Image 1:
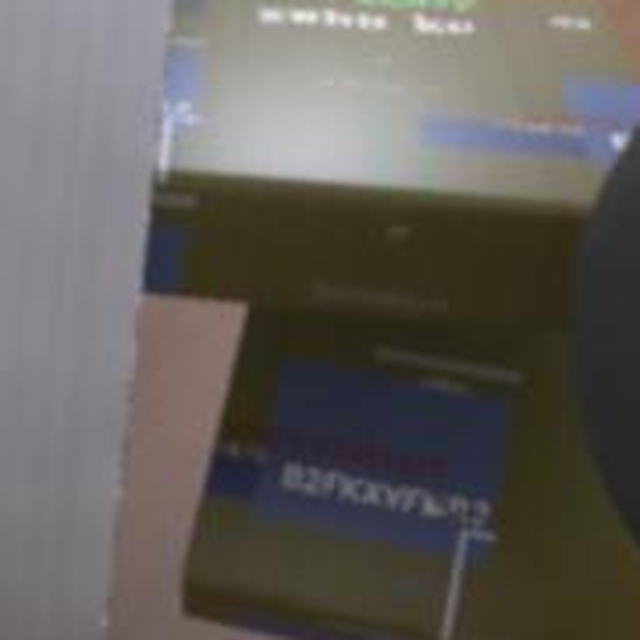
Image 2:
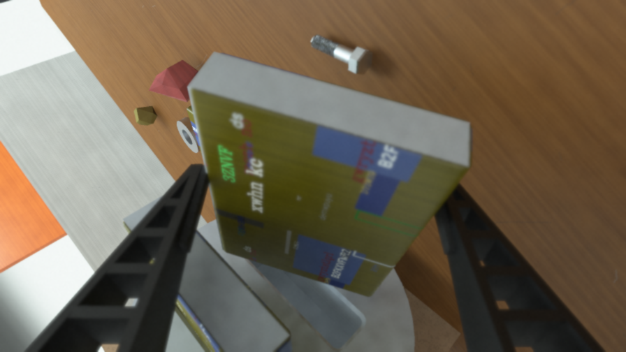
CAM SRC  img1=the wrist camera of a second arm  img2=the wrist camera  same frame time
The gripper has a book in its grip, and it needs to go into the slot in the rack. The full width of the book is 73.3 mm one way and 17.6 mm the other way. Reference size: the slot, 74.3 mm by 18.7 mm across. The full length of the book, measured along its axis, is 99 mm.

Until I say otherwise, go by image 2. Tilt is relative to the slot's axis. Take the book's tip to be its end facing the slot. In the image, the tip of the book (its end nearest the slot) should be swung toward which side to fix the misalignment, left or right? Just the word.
right
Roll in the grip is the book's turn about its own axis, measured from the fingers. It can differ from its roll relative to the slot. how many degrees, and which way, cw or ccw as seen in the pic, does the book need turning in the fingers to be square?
15° ccw
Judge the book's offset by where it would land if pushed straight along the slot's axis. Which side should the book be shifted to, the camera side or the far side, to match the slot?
The camera side, 3.7 mm.
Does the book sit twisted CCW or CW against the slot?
It sits twisted 30° CCW.
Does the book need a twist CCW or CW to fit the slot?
It needs a 30° twist CW.
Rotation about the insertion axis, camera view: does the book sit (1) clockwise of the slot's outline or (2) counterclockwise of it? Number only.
2
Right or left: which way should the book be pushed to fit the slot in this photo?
It should be pushed to the left.
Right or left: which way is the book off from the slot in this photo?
It's off to the right.
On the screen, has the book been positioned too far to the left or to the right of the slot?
It has been positioned too far to the right.
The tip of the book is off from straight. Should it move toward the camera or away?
toward
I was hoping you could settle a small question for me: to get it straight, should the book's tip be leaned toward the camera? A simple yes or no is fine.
Yes
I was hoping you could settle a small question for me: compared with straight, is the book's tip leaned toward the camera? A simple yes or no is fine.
No
